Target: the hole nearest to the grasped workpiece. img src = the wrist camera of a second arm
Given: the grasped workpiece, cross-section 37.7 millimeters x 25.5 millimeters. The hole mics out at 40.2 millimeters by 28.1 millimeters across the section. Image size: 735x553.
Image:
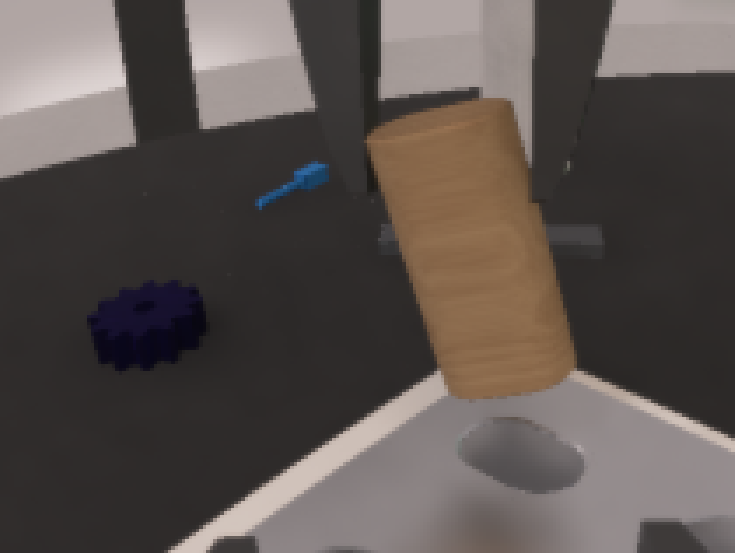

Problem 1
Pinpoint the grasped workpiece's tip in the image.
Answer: [511, 374]
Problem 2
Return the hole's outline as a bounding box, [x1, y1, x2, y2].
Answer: [460, 418, 585, 490]
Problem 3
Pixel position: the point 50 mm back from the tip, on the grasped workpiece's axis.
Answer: [464, 210]
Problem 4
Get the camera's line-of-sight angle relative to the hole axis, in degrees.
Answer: 52 degrees
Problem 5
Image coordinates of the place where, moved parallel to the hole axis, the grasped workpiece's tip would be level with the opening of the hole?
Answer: [509, 455]
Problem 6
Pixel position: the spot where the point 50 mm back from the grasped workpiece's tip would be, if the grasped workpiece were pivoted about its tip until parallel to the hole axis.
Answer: [514, 210]
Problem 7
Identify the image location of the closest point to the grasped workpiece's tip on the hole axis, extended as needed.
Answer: [525, 372]
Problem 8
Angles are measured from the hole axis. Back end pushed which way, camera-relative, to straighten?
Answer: Toward the camera.
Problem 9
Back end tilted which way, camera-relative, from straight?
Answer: Away from the camera.
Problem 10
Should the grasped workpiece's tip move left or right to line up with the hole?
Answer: Right
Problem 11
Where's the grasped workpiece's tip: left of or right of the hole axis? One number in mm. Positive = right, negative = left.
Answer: -3.8
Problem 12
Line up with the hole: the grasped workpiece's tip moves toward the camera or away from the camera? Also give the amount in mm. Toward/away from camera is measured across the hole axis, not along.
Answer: Away, 1.5 mm
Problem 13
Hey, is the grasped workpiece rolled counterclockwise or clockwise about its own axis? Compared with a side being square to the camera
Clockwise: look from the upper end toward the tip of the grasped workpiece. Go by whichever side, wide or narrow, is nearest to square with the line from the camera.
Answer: Clockwise
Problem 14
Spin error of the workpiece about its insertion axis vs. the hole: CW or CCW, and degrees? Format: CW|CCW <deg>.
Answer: CCW 29
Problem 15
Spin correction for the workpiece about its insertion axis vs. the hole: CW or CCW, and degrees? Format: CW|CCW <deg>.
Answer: CW 29
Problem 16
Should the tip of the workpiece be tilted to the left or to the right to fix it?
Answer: The tip should be tilted to the left.
